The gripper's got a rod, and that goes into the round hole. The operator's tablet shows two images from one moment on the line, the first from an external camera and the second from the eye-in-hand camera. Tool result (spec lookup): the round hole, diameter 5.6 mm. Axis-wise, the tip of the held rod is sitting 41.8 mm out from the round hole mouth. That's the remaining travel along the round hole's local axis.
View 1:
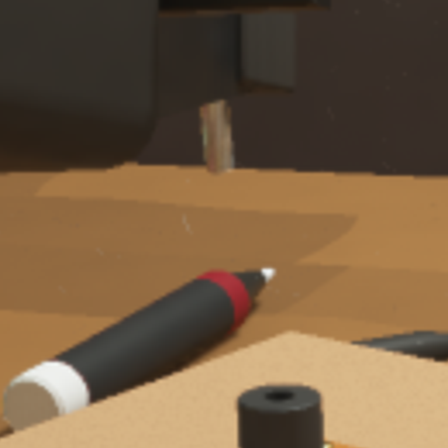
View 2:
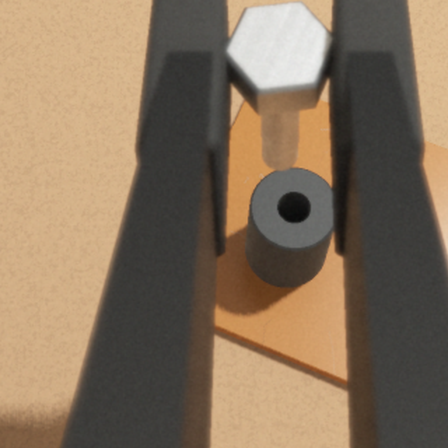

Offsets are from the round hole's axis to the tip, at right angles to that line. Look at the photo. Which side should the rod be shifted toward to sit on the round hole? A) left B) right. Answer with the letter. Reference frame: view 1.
B
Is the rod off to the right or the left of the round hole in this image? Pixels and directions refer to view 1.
The left
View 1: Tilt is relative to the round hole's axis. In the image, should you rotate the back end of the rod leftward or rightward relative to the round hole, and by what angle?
Rightward, 3.5°
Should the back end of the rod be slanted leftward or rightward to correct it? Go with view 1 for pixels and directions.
It should be slanted rightward.
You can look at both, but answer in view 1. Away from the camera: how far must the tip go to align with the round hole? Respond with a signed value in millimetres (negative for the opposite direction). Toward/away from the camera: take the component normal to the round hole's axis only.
+7.1
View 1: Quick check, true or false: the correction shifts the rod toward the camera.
False
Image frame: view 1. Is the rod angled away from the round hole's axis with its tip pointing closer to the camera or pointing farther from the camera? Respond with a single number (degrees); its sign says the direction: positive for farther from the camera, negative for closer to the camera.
-1.2
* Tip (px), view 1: (221, 171)
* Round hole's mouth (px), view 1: (279, 396)
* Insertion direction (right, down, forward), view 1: [0.03, 0.97, 0.23]
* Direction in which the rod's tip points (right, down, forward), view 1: [0.09, 0.97, 0.21]
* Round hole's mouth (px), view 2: (294, 207)
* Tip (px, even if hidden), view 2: (280, 155)
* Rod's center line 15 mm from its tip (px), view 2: (280, 103)
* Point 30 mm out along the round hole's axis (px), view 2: (310, 129)
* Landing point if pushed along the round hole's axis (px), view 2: (263, 261)
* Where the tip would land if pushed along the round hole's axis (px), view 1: (232, 411)
